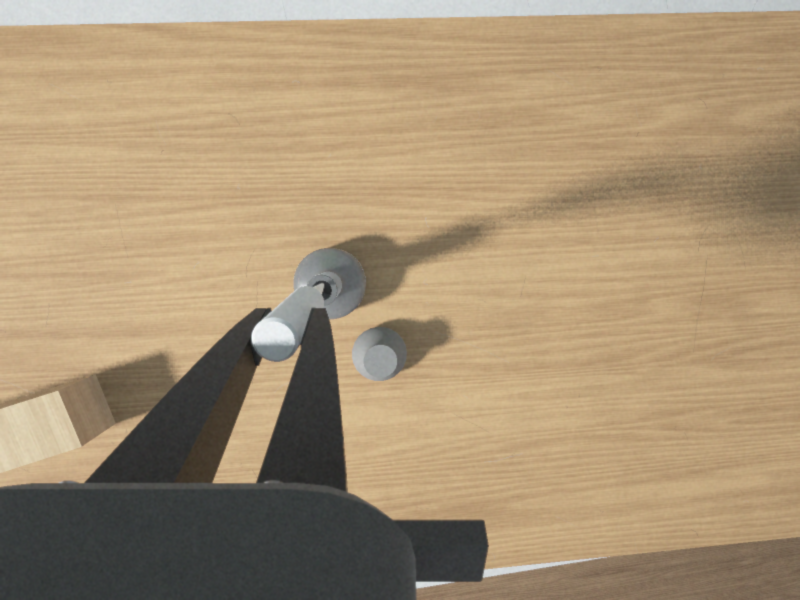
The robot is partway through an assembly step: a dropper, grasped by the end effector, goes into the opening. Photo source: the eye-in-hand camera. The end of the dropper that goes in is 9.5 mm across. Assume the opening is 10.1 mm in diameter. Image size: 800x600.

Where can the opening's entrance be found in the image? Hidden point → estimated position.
x=321, y=290
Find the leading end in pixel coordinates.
x=322, y=285
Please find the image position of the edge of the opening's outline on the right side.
x=331, y=290
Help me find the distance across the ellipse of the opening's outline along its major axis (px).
21
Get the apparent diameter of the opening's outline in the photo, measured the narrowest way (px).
20
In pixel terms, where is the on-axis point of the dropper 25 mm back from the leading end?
x=312, y=296
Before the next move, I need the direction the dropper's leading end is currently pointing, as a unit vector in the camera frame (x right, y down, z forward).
[-0.01, -0.22, 0.97]
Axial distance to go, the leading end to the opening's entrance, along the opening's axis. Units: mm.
Can't tell exactly when looking along the axis: probably 0 to 16 mm. A side view would help.
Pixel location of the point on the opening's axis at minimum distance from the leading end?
x=321, y=290
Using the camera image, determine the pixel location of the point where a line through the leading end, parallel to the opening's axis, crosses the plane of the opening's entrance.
x=322, y=285
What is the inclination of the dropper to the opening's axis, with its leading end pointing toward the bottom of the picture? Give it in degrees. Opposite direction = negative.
-7
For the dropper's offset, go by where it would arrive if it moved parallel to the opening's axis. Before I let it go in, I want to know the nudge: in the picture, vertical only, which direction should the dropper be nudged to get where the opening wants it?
Down
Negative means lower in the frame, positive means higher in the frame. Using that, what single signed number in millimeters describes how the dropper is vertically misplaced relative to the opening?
+2.7 mm
